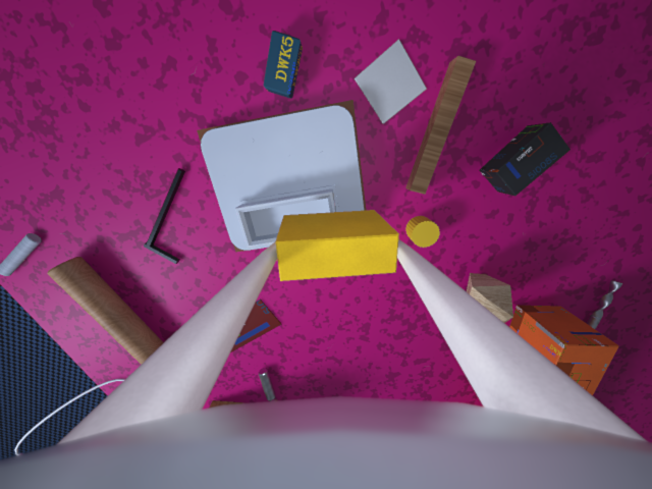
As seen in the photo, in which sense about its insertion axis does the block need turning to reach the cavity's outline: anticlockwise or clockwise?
anticlockwise
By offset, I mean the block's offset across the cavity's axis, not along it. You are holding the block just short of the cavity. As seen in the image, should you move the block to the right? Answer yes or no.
No
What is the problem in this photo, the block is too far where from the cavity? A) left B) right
B
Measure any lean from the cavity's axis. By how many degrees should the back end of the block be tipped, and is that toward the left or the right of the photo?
6°, toward the left.
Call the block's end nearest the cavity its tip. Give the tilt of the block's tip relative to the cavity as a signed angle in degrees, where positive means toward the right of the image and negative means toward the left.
-6°
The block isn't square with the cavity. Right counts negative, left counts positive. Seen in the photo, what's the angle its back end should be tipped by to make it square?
6°
